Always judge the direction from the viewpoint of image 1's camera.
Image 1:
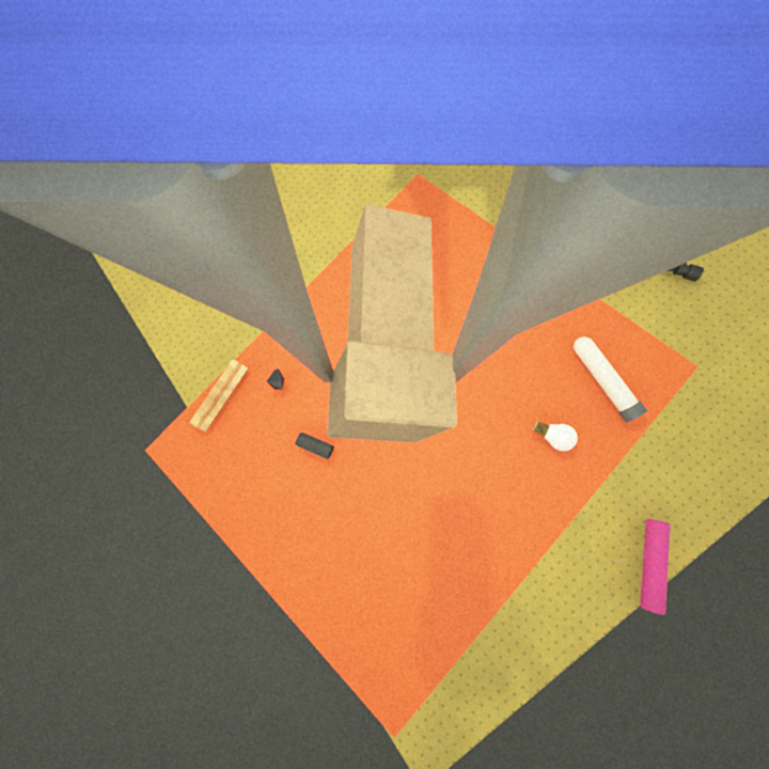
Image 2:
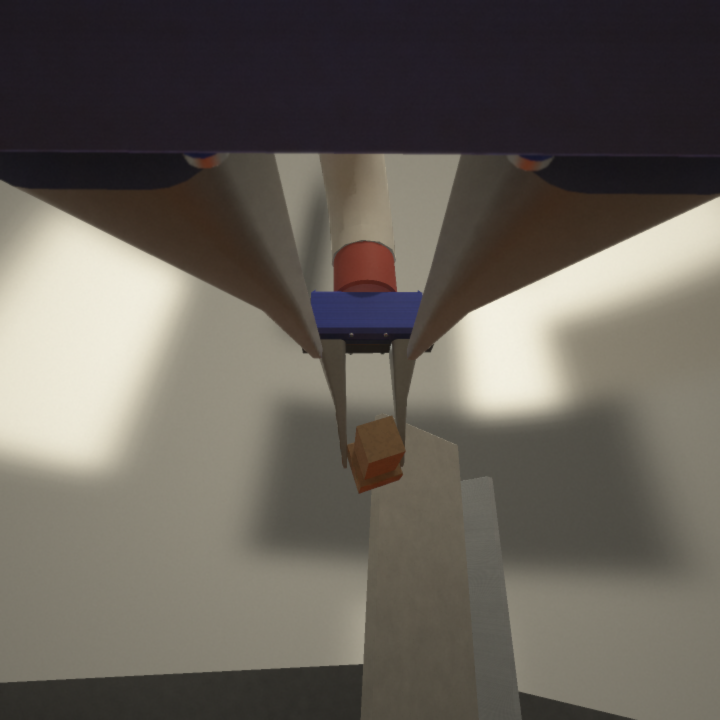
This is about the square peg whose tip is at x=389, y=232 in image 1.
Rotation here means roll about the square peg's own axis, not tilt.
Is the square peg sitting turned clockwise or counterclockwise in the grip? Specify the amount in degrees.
17° clockwise
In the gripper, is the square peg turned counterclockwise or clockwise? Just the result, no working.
clockwise
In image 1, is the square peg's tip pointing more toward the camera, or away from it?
away
